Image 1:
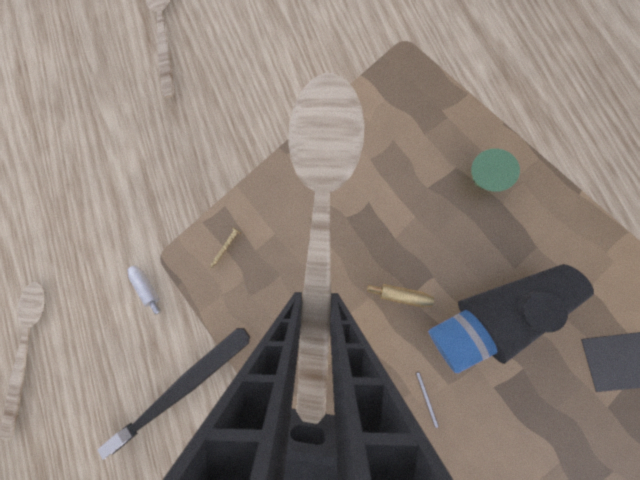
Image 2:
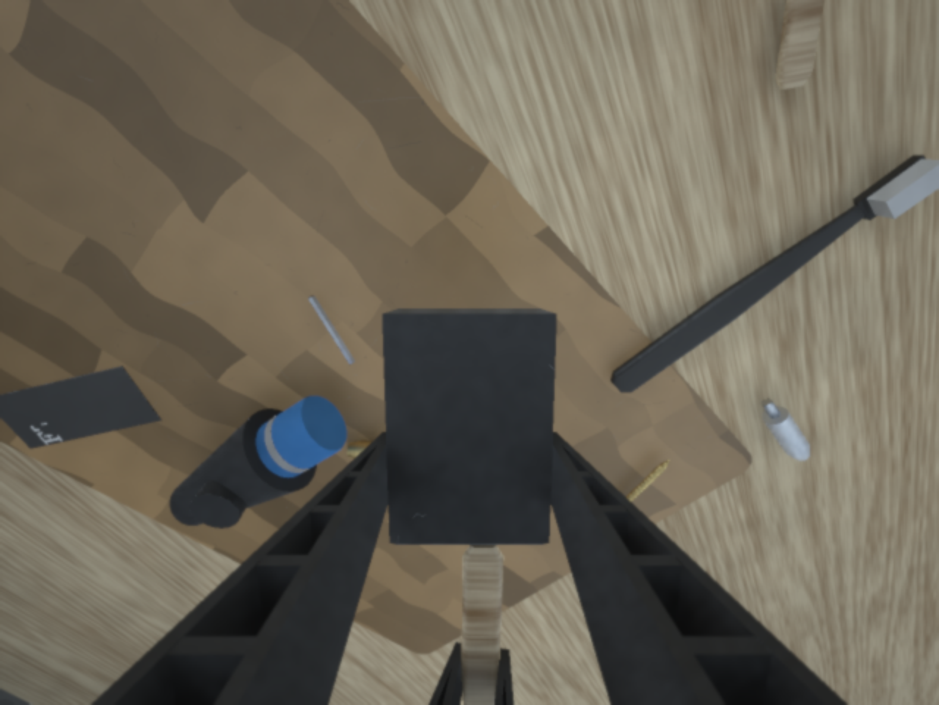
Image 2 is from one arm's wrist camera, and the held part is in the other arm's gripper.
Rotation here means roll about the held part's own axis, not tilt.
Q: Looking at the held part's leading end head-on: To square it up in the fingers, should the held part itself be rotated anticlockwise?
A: No
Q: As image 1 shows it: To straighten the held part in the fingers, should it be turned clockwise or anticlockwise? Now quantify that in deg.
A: 9 degrees anticlockwise
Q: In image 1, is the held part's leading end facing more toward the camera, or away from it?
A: Away
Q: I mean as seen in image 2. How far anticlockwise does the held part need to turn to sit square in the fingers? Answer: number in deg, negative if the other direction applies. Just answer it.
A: -9
